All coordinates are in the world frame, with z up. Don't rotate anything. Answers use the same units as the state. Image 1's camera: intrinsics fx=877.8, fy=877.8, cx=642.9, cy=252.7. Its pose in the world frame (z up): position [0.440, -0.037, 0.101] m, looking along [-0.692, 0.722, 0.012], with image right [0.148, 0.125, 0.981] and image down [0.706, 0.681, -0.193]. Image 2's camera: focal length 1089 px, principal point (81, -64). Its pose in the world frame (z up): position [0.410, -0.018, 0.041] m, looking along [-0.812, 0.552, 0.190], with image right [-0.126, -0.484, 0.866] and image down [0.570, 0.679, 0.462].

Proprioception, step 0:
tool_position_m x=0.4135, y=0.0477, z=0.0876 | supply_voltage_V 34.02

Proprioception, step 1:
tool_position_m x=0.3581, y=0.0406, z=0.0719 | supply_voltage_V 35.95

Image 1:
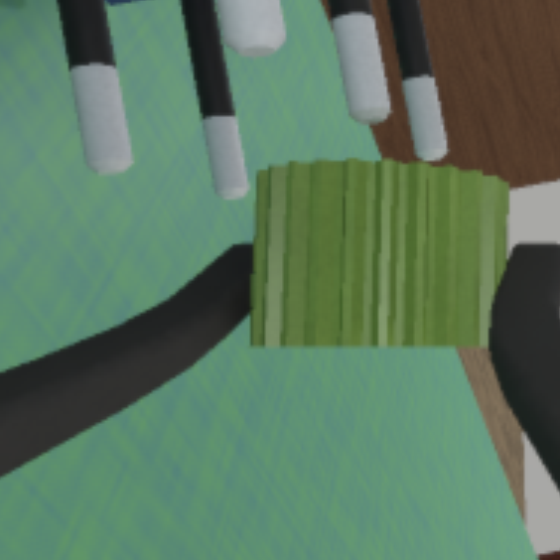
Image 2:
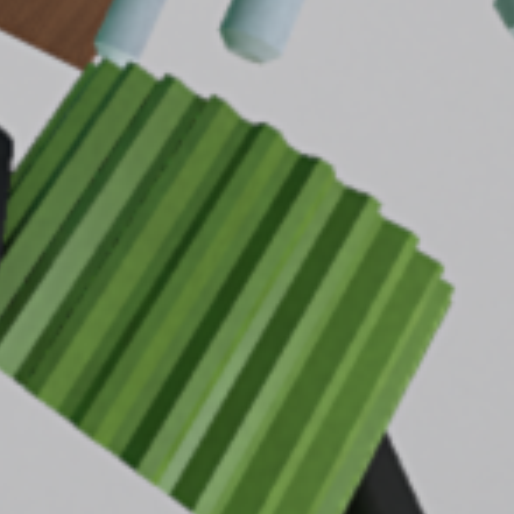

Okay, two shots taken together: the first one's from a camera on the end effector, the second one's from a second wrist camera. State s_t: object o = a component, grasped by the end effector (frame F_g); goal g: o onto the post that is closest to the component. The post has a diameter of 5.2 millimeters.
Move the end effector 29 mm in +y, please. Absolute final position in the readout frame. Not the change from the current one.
x=0.3581, y=0.0696, z=0.0719

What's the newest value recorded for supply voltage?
35.95 V

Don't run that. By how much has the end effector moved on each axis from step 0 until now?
x=-0.0554, y=-0.0071, z=-0.0157
